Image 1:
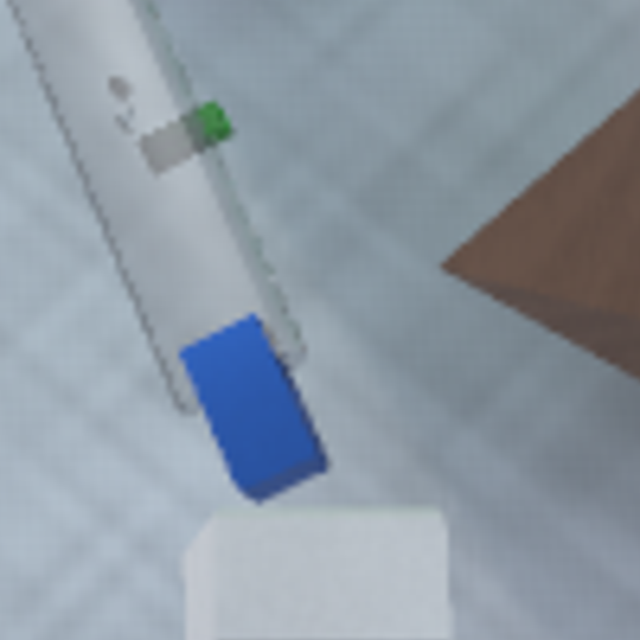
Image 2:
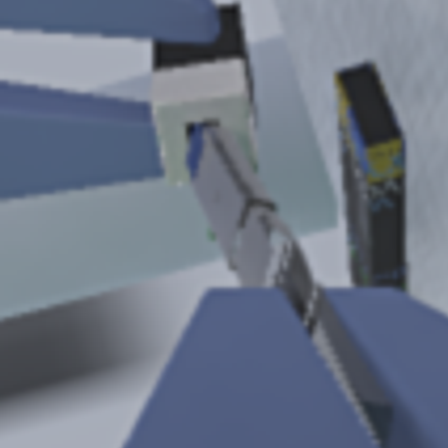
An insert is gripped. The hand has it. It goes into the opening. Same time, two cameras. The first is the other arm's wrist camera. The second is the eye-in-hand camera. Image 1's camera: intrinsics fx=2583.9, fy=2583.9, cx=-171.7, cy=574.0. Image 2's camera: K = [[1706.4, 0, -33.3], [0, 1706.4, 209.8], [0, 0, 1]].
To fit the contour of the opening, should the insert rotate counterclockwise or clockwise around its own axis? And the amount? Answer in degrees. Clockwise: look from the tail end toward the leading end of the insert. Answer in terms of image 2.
counterclockwise, 25 deg
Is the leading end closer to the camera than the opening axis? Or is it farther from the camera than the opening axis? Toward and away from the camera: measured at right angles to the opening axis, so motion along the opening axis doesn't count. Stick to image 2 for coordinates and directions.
closer
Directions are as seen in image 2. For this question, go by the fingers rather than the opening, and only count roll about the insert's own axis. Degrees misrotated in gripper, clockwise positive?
+13°
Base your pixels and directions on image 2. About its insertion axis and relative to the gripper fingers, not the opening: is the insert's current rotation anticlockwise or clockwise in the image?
clockwise
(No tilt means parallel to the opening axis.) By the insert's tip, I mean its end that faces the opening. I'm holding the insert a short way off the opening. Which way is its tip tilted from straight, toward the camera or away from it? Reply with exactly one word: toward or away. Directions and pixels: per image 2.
away
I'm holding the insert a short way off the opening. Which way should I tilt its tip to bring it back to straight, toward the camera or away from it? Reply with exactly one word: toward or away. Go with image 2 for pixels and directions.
toward
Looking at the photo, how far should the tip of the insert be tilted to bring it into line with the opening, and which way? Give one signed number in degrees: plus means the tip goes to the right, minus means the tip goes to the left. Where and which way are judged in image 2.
7°
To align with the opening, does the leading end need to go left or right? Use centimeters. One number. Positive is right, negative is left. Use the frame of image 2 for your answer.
0.0
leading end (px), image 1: (285,480)
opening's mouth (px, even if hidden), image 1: (309,528)
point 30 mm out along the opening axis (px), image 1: (294,46)
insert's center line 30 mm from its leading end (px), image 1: (106,63)
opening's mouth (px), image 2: (205,140)
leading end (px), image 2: (203,145)
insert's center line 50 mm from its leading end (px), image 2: (270,270)
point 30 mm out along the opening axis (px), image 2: (207,289)
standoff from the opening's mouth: 0.3 cm
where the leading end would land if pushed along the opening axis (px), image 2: (203,132)
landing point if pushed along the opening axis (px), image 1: (286,528)
